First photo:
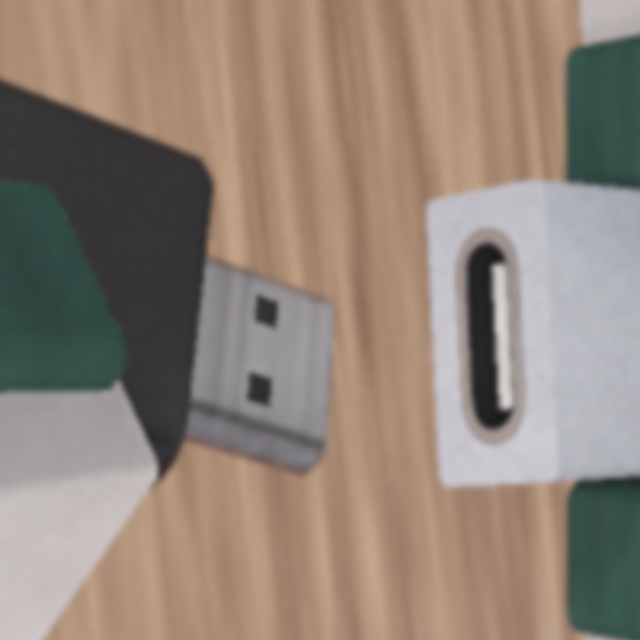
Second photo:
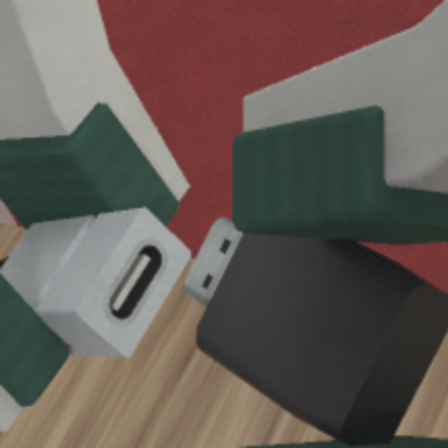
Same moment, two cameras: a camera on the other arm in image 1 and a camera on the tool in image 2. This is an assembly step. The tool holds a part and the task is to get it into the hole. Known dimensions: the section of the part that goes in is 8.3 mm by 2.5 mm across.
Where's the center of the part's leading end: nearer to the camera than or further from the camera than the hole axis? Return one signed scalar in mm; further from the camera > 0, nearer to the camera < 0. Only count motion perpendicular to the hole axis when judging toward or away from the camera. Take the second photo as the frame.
1
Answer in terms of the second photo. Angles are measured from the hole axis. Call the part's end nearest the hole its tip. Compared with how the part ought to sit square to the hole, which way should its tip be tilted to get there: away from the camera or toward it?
Toward it
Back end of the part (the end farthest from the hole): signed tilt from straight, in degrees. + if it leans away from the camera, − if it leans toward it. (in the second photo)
-4°
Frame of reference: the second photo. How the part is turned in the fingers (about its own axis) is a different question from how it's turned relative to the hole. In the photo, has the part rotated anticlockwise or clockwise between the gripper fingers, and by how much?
It has rotated 17° clockwise between the fingers.
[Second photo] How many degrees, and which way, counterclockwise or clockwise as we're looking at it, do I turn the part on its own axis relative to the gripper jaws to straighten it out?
17 degrees counterclockwise
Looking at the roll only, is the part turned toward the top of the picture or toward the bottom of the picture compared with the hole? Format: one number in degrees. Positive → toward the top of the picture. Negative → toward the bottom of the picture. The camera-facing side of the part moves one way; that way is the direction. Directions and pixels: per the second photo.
-19
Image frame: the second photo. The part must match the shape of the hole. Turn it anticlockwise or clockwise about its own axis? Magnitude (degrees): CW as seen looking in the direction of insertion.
19° clockwise
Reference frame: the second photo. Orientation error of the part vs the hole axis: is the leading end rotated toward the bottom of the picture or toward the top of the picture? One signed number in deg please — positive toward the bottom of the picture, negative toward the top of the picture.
-21
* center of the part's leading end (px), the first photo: [318, 386]
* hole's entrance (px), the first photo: [490, 335]
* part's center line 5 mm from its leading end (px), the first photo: [210, 350]
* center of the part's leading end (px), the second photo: [206, 256]
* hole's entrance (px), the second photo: [135, 281]
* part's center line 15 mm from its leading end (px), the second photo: [300, 312]
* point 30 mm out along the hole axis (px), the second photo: [342, 269]
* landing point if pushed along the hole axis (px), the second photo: [144, 261]
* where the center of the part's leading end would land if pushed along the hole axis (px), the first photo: [499, 383]
